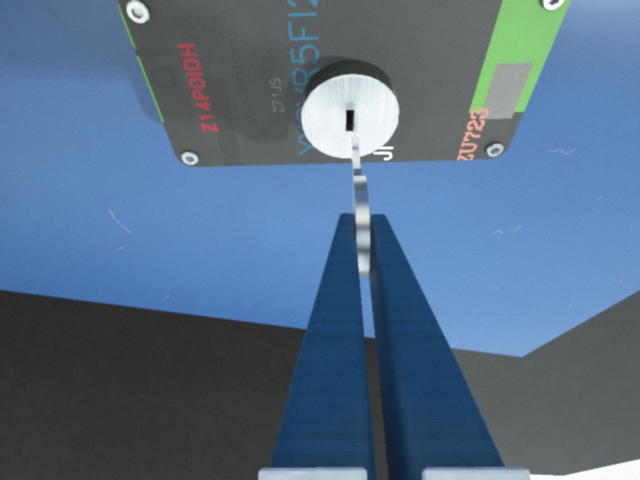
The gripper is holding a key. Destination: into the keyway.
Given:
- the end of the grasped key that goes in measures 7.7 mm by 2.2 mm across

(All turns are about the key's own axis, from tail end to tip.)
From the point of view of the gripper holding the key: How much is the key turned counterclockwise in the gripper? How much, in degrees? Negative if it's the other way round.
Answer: 6

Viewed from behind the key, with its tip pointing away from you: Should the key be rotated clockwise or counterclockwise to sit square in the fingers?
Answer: clockwise

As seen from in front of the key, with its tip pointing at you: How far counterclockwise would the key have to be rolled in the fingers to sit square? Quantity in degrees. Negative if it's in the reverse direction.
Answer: 6
